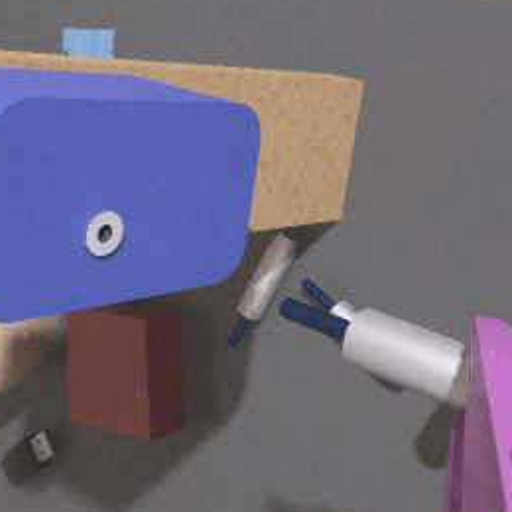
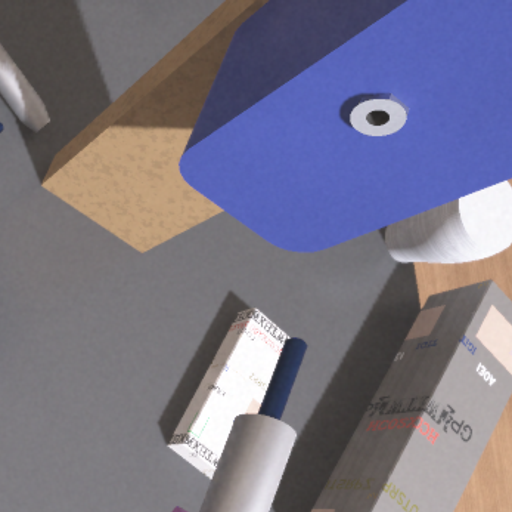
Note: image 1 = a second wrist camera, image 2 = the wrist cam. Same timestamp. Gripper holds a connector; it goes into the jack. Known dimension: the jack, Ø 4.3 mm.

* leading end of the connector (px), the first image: (284, 306)
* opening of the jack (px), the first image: (104, 233)
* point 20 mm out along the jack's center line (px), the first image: (169, 259)
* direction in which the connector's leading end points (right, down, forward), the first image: [-0.81, -0.26, 0.53]
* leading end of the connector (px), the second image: (297, 341)
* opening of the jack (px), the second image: (377, 117)
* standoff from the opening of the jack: 5.19 cm
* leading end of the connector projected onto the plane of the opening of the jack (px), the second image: (381, 115)
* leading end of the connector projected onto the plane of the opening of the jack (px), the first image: (101, 234)
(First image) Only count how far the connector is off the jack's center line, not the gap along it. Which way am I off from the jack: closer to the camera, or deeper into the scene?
Closer to the camera.
